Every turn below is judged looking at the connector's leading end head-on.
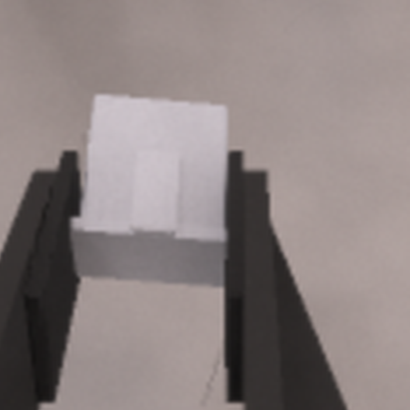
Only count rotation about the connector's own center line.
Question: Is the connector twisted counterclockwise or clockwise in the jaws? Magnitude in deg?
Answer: counterclockwise, 7°
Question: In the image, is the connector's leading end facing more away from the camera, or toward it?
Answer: away
